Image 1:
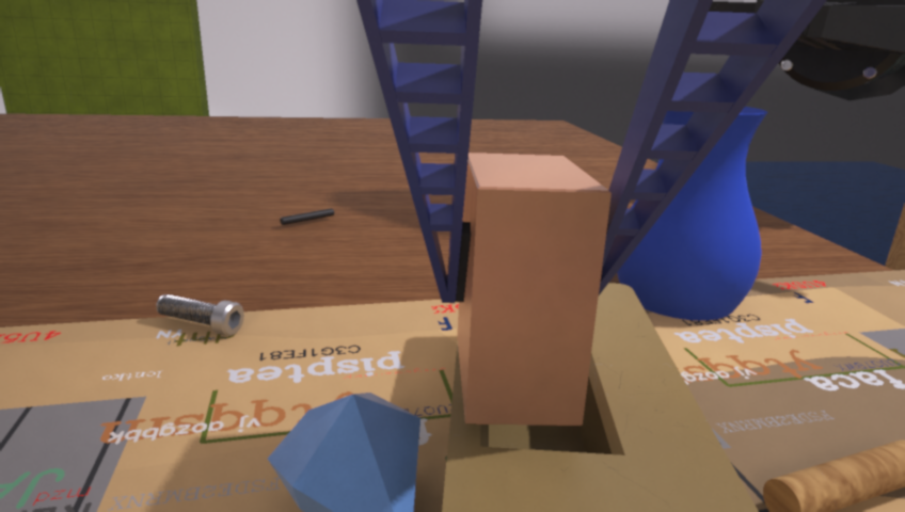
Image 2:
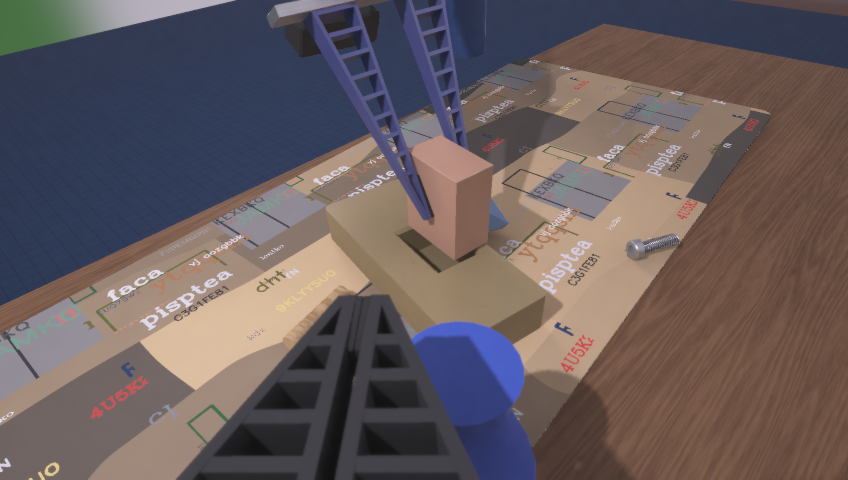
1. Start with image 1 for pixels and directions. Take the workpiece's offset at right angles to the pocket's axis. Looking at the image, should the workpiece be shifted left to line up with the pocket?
No
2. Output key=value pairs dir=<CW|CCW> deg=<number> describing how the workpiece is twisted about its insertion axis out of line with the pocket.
dir=CCW deg=5
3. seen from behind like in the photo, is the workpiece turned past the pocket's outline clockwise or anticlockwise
anticlockwise
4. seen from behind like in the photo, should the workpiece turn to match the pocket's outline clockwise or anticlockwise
clockwise
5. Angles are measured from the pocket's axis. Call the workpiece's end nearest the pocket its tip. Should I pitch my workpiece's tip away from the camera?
Yes.
